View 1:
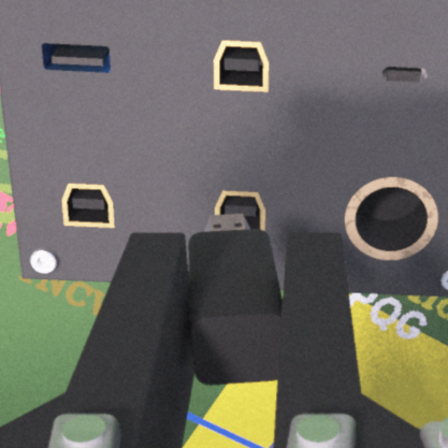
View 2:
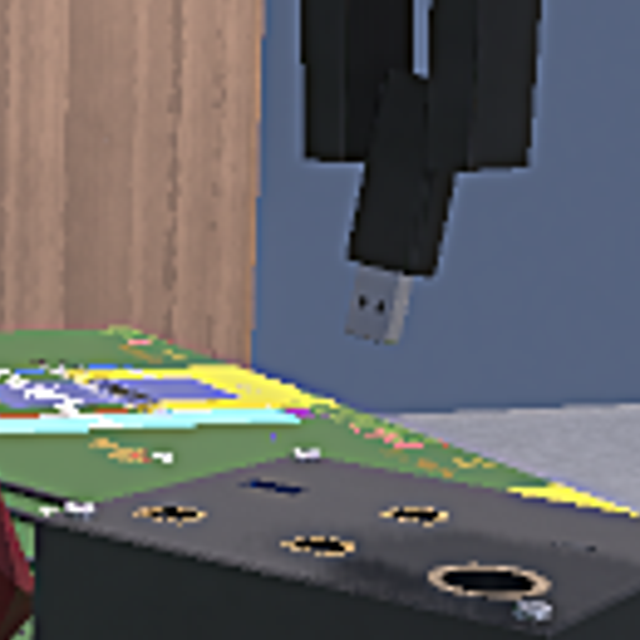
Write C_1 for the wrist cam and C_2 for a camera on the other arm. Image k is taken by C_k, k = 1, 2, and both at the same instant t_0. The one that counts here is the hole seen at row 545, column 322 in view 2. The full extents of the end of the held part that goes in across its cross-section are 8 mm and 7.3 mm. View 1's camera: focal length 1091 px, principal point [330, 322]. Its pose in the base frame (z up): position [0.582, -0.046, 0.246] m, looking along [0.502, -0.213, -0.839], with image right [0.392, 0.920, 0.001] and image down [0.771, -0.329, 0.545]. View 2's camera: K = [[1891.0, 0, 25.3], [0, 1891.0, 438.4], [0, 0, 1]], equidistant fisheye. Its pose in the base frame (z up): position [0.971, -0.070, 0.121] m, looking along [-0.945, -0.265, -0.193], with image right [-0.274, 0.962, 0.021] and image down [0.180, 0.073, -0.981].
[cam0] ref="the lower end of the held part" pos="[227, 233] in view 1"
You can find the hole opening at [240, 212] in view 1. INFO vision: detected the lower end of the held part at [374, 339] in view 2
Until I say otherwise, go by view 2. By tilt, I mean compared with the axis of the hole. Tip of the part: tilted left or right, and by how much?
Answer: Left by 10°
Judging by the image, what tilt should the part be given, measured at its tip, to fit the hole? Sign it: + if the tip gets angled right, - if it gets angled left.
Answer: 10°
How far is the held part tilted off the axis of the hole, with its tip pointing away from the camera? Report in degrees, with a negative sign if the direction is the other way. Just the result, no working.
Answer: -3
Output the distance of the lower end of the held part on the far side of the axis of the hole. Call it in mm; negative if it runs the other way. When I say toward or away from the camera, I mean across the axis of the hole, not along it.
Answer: +11.1
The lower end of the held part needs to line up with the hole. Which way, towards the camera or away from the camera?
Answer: Towards
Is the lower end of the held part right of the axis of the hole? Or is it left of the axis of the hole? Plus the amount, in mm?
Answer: Right, 6.8 mm
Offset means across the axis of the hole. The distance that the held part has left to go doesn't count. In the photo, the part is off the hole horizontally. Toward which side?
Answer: The right side
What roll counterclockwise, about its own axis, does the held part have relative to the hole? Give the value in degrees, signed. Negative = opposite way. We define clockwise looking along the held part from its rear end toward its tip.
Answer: +3
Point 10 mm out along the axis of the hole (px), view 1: [236, 235]
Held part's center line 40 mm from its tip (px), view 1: [238, 336]
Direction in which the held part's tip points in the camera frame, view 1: [-0.12, -0.43, 0.89]
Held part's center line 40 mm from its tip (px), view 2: [424, 104]
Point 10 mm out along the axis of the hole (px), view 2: [325, 486]
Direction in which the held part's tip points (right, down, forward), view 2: [-0.19, 0.97, 0.17]
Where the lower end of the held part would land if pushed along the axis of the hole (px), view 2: [363, 532]
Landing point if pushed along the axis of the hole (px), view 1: [240, 154]
